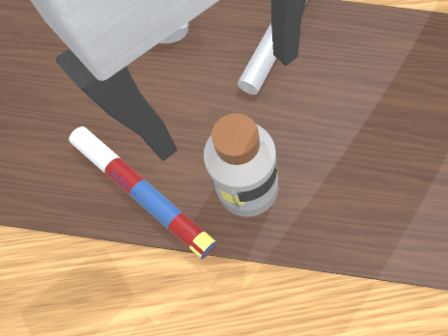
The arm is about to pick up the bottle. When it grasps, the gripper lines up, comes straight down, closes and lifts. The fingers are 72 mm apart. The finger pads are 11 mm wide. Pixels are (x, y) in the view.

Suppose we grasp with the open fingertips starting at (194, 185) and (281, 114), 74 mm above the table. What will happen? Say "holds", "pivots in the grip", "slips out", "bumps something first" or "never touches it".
holds
